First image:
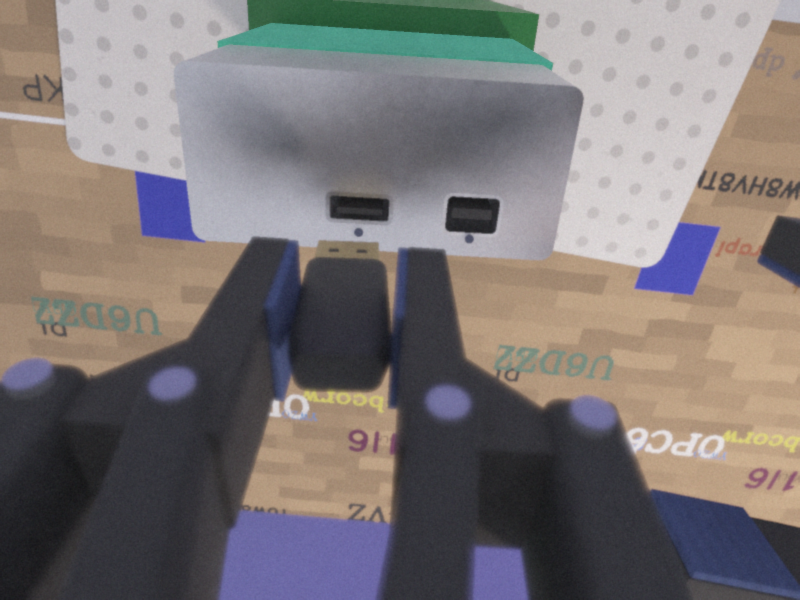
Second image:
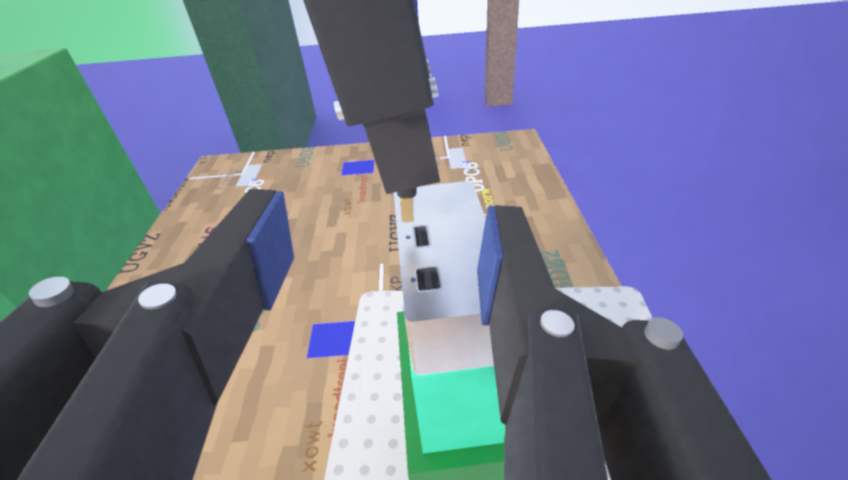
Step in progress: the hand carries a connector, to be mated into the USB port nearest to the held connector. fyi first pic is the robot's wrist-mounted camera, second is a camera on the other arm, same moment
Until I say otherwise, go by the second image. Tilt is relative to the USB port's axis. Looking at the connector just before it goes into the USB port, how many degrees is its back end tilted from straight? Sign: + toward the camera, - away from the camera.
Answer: +3.3°
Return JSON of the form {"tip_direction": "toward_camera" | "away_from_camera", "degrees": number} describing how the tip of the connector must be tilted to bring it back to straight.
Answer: {"tip_direction": "toward_camera", "degrees": 3.3}
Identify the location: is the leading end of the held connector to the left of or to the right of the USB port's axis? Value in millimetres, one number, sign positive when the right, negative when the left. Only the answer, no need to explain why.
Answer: -5
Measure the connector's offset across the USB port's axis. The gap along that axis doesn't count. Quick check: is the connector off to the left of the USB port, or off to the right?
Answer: It's off to the left.
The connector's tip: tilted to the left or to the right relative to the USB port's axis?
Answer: left
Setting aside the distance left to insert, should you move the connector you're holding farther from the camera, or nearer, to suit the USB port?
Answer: Nearer
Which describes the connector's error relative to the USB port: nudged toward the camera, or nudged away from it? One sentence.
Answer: It's nudged away from the camera.
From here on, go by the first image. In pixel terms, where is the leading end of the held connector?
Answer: (348, 251)
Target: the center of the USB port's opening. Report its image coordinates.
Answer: (359, 208)
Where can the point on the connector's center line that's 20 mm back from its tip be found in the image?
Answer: (344, 293)
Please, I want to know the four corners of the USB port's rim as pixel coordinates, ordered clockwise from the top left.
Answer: (329, 195), (389, 198), (388, 221), (329, 218)
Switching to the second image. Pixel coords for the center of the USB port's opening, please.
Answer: (421, 236)
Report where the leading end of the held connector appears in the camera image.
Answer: (406, 212)
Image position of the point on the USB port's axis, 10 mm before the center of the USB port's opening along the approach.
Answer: (419, 216)
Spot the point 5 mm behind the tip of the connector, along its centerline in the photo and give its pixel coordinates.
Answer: (406, 202)
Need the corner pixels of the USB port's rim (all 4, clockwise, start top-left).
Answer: (413, 227), (426, 225), (429, 245), (416, 247)
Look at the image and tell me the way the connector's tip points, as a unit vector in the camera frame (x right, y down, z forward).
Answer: [0.00, 0.73, 0.68]
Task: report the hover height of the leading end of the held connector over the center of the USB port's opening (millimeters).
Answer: 11
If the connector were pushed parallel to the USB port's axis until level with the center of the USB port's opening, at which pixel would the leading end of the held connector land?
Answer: (409, 235)
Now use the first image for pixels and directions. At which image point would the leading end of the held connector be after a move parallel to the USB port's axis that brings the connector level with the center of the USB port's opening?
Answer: (353, 229)
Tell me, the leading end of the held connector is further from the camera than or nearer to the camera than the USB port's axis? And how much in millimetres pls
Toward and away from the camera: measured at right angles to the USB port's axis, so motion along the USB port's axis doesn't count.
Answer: 5 mm further
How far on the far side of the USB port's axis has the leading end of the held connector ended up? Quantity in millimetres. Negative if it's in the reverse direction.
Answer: 5
